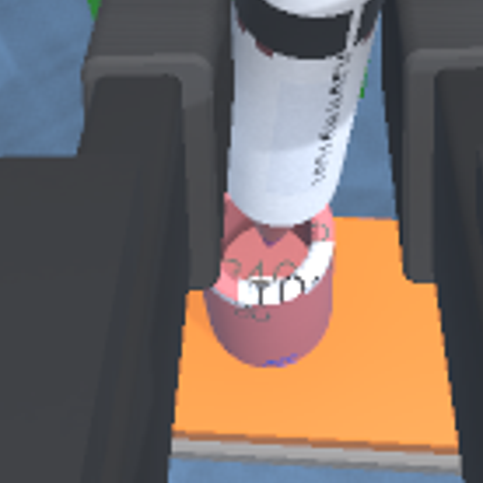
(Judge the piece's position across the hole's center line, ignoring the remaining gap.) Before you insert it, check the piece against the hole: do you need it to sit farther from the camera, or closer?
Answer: Farther
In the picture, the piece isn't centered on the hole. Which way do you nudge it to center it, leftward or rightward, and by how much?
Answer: Leftward, 0.9 mm
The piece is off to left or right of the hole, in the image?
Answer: Right
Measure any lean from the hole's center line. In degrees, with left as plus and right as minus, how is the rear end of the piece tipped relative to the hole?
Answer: -4°
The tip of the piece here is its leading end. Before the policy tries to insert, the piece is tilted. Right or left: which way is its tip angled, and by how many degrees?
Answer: Left, 4 degrees
